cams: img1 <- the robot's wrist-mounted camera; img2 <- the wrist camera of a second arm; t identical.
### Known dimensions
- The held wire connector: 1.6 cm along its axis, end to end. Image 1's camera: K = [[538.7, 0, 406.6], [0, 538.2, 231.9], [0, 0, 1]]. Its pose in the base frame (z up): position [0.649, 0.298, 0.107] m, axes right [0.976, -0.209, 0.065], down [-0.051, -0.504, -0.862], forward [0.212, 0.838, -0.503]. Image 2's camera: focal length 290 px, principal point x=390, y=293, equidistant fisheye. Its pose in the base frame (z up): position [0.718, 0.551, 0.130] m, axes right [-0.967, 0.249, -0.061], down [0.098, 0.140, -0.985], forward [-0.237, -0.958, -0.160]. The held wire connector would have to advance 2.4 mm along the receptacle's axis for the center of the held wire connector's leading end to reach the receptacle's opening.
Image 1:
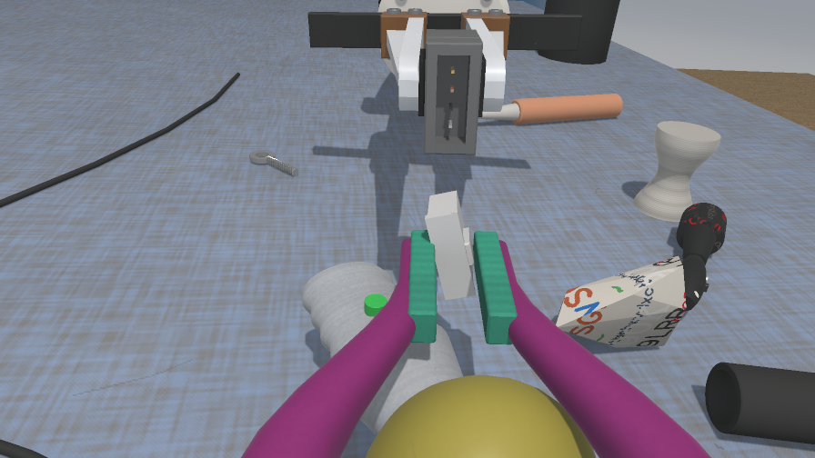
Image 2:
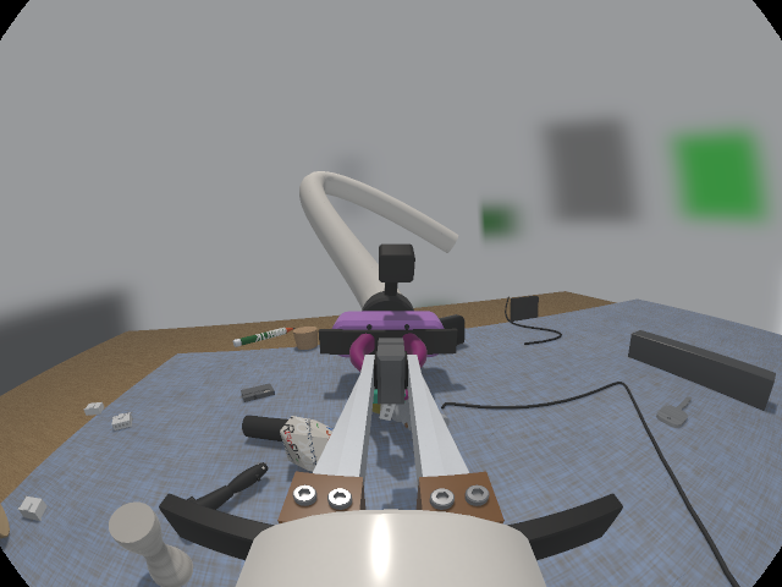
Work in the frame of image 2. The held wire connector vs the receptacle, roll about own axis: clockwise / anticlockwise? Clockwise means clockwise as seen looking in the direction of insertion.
anticlockwise
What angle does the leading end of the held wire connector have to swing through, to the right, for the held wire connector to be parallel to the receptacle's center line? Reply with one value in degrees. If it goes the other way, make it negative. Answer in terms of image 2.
+2.3
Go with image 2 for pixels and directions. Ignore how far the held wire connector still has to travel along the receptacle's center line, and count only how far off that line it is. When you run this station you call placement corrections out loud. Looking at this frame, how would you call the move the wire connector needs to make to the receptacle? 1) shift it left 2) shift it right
2
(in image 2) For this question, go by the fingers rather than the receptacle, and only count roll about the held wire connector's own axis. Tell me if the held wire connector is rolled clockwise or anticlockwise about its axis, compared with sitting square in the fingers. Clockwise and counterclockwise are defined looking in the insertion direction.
anticlockwise
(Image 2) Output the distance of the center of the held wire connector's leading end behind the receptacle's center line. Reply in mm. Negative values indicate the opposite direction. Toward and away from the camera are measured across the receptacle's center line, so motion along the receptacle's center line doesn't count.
+31.3
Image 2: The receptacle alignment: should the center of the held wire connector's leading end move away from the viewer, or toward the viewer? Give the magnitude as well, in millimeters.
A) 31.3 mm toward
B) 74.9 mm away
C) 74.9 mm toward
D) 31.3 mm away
A
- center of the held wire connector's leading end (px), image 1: x=451, y=228
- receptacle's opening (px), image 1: x=451, y=101
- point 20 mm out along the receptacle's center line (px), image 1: x=455, y=127
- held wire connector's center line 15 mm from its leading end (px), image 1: x=451, y=257
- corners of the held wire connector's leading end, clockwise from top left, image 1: x=429, y=195, x=456, y=189, x=472, y=260, x=446, y=264
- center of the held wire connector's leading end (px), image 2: x=388, y=407
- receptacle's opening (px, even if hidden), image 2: x=391, y=360
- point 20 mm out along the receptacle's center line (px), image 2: x=391, y=346
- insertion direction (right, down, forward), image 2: [0.00, 0.20, -0.98]
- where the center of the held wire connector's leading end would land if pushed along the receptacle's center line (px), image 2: x=388, y=409
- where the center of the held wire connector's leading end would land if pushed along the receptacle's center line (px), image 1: x=451, y=224
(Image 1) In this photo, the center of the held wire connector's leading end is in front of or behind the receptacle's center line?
behind
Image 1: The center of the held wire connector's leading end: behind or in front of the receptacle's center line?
behind
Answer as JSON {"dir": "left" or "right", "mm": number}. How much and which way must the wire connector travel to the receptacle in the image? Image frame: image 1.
{"dir": "right", "mm": 2.8}
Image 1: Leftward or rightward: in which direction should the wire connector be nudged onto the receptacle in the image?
Rightward
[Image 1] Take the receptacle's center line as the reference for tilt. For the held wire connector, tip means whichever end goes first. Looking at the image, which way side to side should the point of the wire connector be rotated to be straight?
Left
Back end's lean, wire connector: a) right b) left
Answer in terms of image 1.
b
